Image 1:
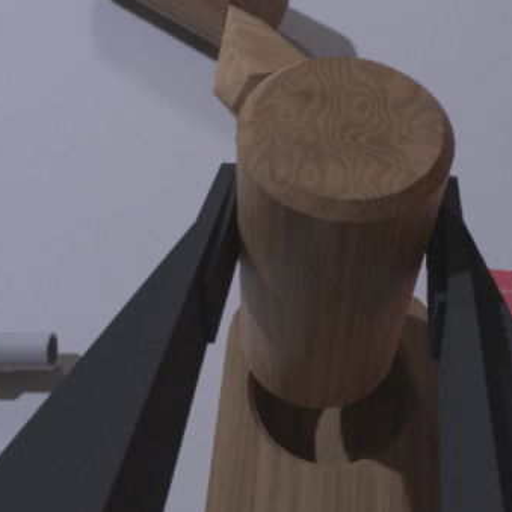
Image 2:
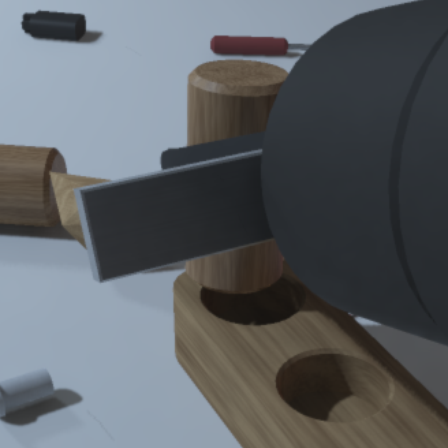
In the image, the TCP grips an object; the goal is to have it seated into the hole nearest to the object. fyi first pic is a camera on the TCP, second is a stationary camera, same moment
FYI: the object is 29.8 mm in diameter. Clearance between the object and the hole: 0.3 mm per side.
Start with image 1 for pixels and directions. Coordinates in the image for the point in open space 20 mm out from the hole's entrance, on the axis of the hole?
(332, 342)
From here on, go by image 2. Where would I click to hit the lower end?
(233, 274)
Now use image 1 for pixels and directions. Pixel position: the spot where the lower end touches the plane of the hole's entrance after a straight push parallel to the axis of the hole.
(318, 348)
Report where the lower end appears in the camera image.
(318, 340)
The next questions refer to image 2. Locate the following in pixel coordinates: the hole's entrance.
(252, 294)
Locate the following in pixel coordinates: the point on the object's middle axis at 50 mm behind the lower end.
(240, 114)
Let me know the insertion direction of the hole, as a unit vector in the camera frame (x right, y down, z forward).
[-0.03, 0.78, 0.62]
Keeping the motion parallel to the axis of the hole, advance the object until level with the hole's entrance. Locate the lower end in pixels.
(233, 285)
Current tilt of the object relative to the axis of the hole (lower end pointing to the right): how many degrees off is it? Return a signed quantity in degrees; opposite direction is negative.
-1
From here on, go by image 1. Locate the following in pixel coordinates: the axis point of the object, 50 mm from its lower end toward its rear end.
(340, 178)
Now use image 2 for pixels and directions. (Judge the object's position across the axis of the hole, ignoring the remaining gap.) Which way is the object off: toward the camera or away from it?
Away from the camera, 5.0 mm.
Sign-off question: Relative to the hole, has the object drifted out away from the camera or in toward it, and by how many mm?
Out away from the camera, 5.0 mm
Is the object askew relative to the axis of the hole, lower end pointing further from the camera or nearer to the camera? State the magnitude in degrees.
nearer, 6°
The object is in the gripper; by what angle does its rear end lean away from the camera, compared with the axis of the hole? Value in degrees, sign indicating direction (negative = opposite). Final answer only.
+6
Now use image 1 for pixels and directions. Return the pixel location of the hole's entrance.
(331, 384)
